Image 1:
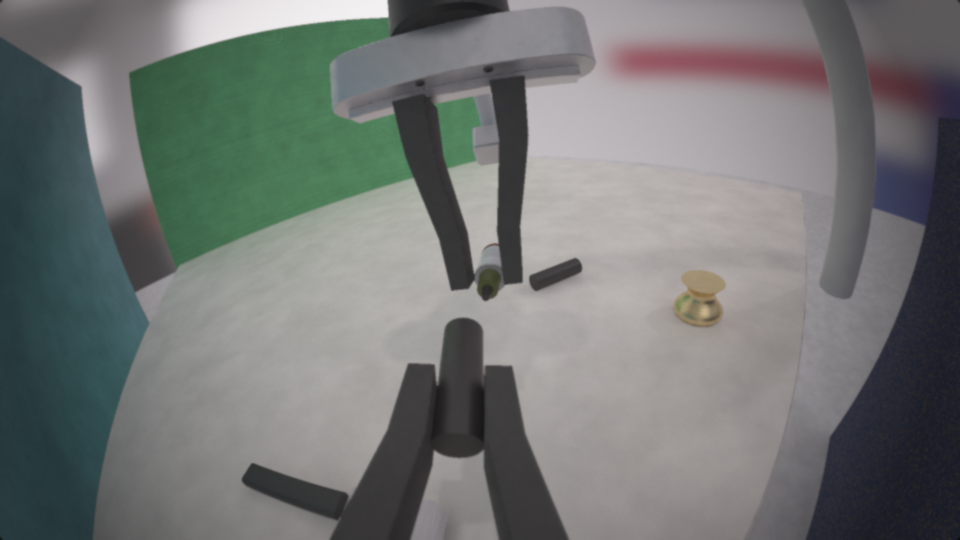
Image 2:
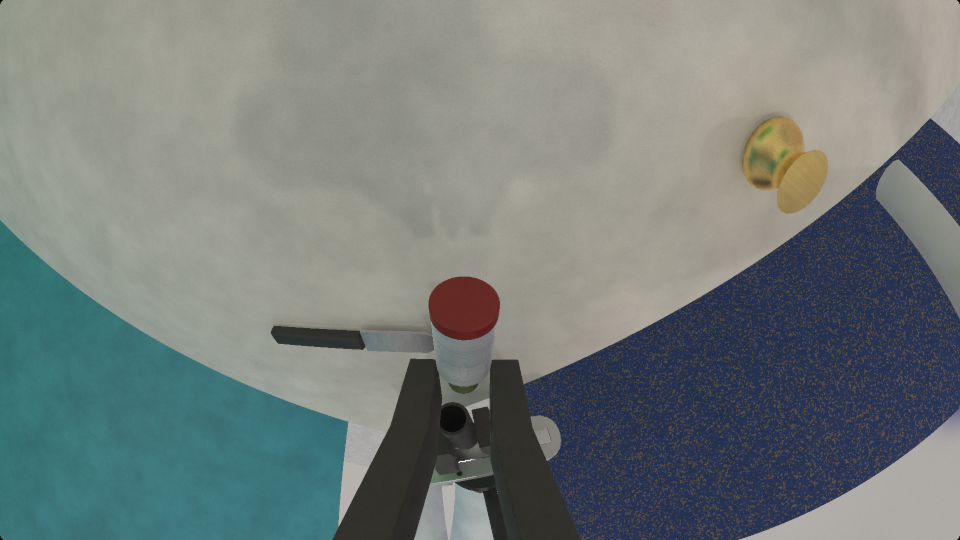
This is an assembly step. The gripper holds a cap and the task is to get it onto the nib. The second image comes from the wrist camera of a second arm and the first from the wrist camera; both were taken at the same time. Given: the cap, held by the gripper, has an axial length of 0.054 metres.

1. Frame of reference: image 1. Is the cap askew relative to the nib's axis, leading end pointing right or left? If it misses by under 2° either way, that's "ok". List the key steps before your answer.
Leading end at [463, 331]
50 mm back along its center line: [457, 434]
If it were straight, that would be at [435, 422]
The difference has a component of 25.4 px right
At about 3.22 px/mm, that's 25.4 / 3.22 = 7.9 mm
Its back end leans asin(7.9 / 50) = 9° that way, so its leading end points left
=> Left

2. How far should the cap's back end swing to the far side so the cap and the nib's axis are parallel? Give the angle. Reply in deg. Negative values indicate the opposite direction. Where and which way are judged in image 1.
-5
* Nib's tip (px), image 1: [485, 297]
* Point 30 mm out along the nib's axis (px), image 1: [476, 332]
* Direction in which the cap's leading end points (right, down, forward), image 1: [0.00, -0.52, 0.86]
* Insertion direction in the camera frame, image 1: [0.14, -0.41, 0.90]
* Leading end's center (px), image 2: [452, 418]
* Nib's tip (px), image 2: [463, 389]
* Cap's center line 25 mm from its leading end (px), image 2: [458, 428]
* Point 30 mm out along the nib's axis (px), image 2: [463, 415]
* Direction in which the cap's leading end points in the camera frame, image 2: [-0.07, -0.60, -0.80]
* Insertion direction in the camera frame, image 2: [0.04, -0.70, -0.71]
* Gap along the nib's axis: 30.9 mm
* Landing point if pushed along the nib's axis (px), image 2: [449, 392]
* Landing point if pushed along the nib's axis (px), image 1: [474, 296]

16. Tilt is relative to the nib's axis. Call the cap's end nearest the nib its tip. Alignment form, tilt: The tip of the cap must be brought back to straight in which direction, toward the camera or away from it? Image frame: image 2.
The tip must be brought back 7° away from the camera.

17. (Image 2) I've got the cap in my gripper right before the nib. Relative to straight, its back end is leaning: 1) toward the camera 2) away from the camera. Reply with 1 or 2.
2

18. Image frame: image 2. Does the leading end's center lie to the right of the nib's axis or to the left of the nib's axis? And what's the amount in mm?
Left, 5.3 mm

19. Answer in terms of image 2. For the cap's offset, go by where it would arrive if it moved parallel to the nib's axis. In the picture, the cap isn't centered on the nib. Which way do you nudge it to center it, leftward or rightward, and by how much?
Rightward, 5.3 mm
